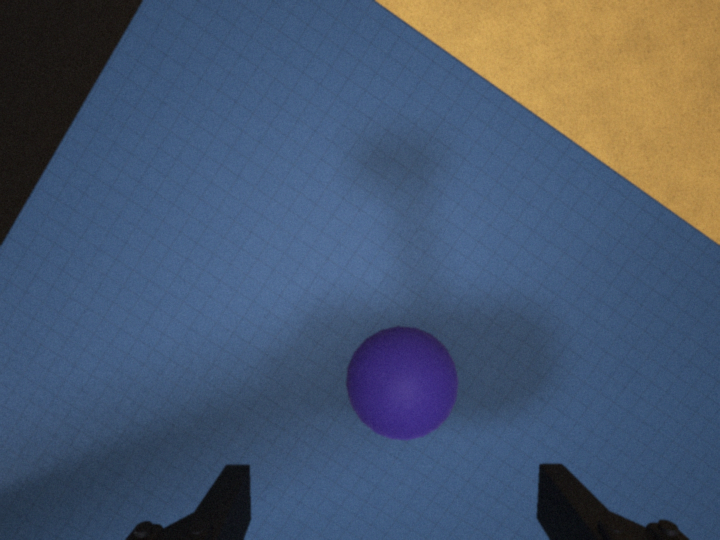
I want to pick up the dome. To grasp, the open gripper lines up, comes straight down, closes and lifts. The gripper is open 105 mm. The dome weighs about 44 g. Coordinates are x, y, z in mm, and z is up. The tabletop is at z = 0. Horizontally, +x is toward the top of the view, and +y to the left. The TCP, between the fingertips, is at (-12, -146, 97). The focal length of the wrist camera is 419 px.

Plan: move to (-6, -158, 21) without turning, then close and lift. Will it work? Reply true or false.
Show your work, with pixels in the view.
Open fingertips: (307, 394) and (500, 394)
Their height above the table: 21 mm
Way in: clear.
The fingers overlap it by 11 mm from their tips.
They meet a corner or a slope.
That's too steep for friction to hold.
Answer: false

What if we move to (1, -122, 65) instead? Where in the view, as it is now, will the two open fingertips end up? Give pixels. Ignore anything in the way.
(211, 418) and (451, 418)

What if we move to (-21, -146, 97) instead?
(251, 515) and (536, 514)
